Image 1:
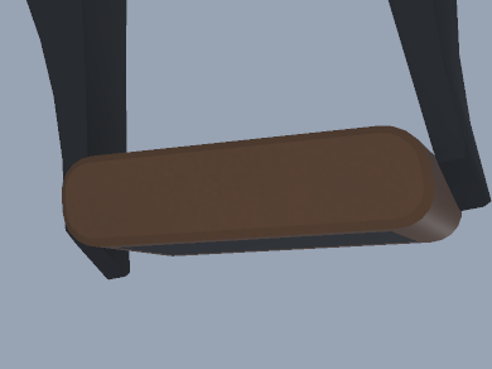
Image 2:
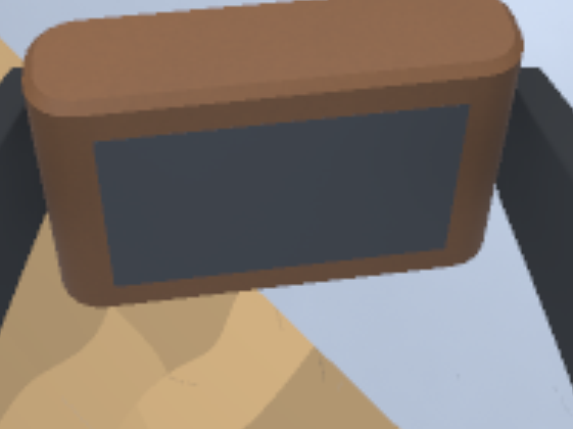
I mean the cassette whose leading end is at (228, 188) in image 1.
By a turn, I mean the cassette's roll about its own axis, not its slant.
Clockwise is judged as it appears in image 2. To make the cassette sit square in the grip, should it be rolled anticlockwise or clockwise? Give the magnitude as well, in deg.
8° clockwise

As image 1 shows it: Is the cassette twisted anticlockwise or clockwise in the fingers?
clockwise

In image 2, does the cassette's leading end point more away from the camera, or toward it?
away
